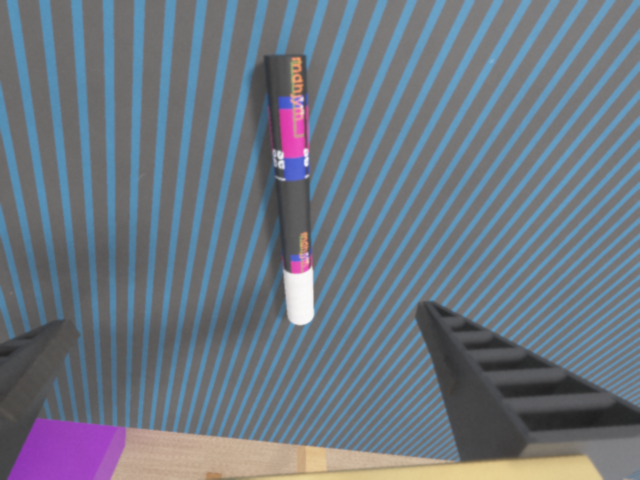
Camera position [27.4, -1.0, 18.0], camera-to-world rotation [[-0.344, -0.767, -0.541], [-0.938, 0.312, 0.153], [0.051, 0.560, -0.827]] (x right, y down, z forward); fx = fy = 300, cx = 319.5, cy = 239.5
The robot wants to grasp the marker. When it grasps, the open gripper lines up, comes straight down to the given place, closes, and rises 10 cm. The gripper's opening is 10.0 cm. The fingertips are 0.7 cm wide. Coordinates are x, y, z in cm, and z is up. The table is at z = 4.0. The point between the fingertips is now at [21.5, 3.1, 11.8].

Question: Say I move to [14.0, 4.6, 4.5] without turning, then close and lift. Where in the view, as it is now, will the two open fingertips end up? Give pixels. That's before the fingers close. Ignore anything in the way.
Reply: [220, 314] and [376, 306]

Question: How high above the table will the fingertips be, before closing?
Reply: 0.5 cm

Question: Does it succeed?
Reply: Yes.

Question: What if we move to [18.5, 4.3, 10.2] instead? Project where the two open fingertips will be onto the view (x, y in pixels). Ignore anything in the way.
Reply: [137, 348] and [387, 335]

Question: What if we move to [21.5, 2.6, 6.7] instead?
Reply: [159, 228] and [389, 218]
